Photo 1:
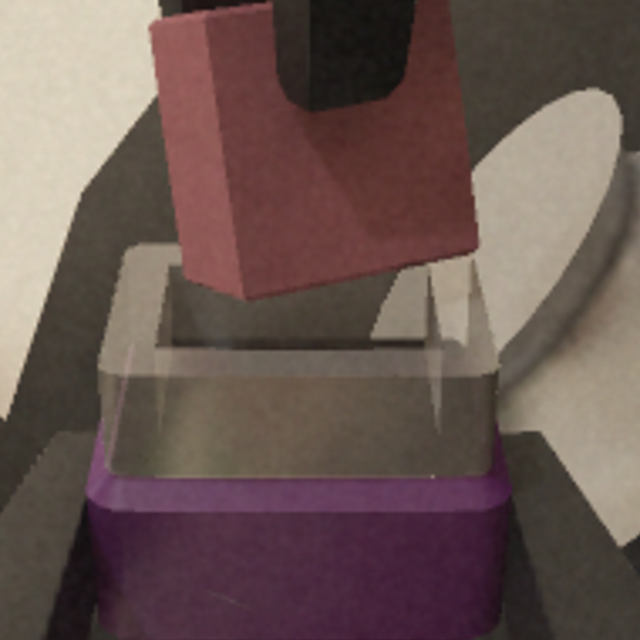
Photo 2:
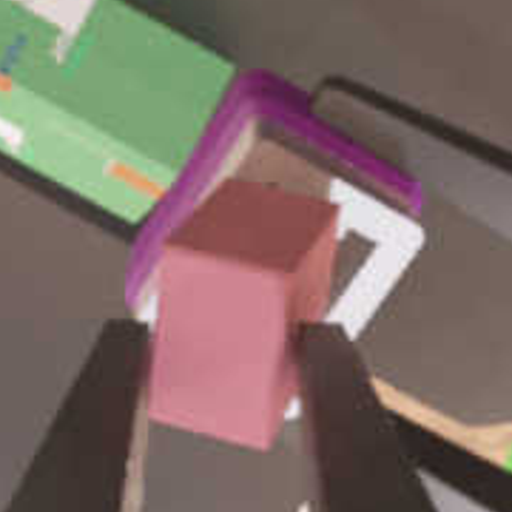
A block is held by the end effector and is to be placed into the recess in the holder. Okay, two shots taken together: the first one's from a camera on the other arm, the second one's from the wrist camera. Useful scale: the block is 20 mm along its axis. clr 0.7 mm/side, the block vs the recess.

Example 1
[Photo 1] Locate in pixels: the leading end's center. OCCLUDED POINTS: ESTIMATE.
(330, 269)
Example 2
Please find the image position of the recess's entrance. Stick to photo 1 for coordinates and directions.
(298, 304)
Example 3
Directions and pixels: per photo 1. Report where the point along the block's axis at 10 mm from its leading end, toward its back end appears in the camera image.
(312, 138)
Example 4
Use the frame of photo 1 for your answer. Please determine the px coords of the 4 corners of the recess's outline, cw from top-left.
(169, 264), (428, 264), (443, 349), (154, 349)
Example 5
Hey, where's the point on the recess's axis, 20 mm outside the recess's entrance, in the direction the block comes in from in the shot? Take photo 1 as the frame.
(298, 48)
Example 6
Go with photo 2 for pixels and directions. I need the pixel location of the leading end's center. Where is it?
(273, 269)
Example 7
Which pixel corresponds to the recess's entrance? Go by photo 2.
(275, 286)
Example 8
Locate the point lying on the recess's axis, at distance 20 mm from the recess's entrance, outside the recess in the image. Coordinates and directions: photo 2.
(281, 375)
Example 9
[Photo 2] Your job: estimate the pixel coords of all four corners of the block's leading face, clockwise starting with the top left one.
(232, 180), (338, 204), (313, 354), (212, 328)
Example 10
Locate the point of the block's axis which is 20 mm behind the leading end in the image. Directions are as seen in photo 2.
(215, 349)
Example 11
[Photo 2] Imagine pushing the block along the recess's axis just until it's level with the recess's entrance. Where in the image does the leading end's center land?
(273, 261)
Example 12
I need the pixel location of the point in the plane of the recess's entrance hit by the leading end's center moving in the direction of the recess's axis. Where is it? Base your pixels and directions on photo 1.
(330, 293)
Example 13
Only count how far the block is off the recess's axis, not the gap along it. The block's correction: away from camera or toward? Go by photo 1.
Toward the camera.
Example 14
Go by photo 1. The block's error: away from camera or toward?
Away from the camera.
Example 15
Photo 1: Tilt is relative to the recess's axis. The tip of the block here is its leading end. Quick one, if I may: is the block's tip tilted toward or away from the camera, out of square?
Toward
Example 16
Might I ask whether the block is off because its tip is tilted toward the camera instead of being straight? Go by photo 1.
Yes
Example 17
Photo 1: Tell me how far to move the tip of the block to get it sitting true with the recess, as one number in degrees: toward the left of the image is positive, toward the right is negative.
8°
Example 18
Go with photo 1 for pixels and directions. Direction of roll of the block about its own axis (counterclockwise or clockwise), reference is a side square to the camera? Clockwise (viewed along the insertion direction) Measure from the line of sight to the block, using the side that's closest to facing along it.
counterclockwise
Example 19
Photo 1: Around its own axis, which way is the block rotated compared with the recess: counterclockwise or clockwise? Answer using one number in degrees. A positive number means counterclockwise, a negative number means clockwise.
24
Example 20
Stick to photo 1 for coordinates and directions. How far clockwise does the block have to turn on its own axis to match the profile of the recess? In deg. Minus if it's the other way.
24
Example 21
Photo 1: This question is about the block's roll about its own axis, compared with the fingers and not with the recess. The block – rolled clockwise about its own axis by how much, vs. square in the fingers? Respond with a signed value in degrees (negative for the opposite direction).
6
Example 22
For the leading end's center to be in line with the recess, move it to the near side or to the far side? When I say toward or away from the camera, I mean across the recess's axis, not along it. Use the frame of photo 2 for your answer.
far side
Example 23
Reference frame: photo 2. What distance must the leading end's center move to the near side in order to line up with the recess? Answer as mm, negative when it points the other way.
-3
